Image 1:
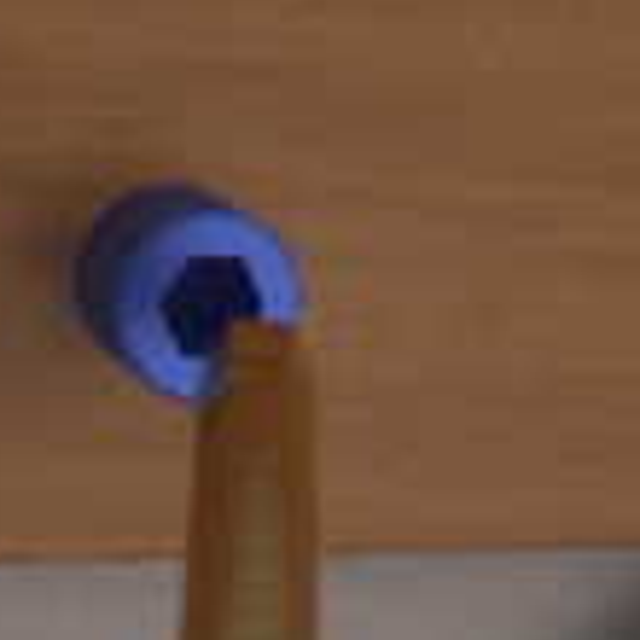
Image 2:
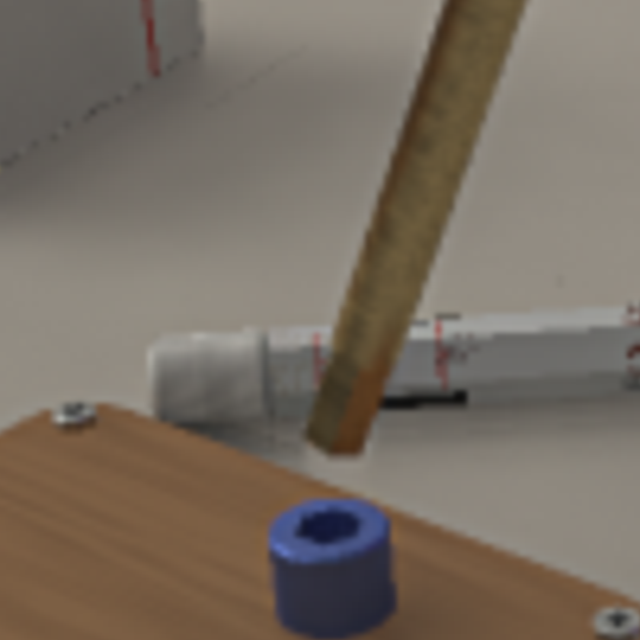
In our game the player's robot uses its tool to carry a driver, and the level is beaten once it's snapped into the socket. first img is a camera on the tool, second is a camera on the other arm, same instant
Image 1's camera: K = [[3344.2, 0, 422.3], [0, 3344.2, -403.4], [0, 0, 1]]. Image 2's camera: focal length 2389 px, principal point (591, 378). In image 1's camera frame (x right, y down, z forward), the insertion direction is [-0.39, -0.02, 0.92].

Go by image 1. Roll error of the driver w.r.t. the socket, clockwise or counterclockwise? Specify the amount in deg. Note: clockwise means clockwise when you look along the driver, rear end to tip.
Counterclockwise, 4°

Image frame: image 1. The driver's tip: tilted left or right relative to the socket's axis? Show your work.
Tip at (258, 367)
30 mm back along its center line: (250, 606)
If it were straight, that would be at (492, 522)
The difference has a component of 226.3 px left
At about 21.31 px/mm, that's 226.3 / 21.31 = 10.6 mm
Its rear end leans asin(10.6 / 30) = 21° that way, so its tip points right
=> Right

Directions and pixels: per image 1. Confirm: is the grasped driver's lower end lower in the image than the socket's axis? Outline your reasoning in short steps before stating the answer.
Tip at (258, 367), socket at (212, 307)
Gap along the axis ≈ 8.0 mm
Pushed straight in, it lands at (208, 333)
Its miss has a component of 25.8 px down in the image
Scale that way ≈ 18.22 px/mm
Offset = 25.8 / 18.22 = 1.4 mm
=> Yes

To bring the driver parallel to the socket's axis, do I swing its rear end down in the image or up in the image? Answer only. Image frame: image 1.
Up
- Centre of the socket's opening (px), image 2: (328, 526)
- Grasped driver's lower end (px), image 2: (333, 440)
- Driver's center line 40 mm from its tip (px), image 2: (471, 42)
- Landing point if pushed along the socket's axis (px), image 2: (340, 519)

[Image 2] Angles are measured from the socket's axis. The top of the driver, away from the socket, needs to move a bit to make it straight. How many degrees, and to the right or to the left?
20° to the left

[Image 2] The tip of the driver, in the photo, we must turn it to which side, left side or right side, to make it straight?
right
